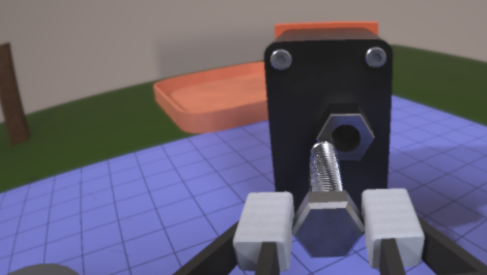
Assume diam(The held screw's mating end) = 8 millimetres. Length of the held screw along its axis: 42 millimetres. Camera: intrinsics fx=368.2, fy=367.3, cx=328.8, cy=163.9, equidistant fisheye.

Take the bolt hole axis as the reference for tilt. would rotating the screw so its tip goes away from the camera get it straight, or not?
no
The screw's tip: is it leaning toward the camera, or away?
away
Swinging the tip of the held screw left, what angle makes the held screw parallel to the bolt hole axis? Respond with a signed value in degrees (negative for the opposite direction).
-1
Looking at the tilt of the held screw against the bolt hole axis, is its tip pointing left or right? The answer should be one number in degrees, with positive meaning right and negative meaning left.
-1
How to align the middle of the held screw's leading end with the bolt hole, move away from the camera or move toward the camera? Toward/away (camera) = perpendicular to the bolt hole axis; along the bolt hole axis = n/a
toward
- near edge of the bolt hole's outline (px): (344, 124)
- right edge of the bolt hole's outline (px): (360, 137)
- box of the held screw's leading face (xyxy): [310, 141, 337, 166]
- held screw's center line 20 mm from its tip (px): (325, 183)
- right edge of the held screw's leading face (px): (337, 153)
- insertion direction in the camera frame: [-0.02, -0.44, 0.90]
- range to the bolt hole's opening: 10.9 cm
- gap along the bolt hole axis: 0.0033 m
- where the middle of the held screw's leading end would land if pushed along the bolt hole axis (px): (323, 149)
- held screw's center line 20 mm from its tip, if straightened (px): (324, 188)
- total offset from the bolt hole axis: 0.0074 m
